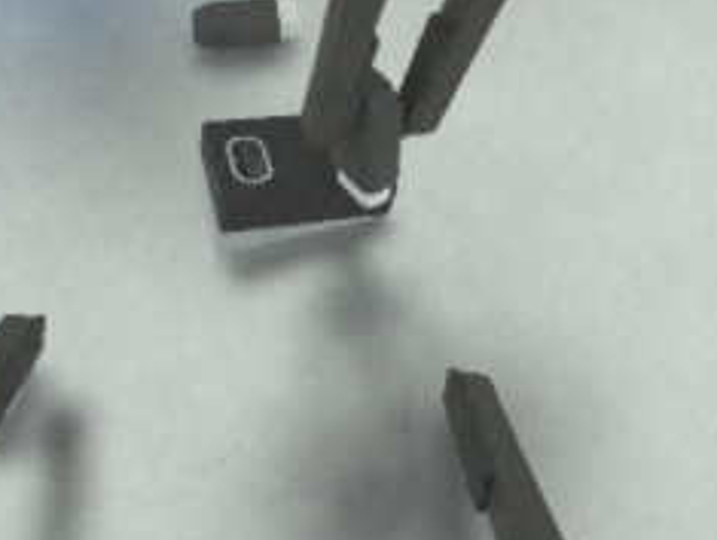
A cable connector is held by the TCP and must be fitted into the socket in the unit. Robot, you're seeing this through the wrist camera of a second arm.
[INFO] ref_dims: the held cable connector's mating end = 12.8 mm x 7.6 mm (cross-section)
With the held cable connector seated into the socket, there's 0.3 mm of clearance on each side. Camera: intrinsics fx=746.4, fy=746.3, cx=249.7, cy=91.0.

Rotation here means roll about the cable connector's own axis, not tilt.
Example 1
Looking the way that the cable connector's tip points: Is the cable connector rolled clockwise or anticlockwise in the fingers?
anticlockwise
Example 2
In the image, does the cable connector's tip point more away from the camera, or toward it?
away
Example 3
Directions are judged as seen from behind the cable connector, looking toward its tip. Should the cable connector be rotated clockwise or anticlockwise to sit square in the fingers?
clockwise
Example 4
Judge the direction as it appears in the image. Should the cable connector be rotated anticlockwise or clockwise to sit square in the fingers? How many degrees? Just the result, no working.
17 degrees clockwise
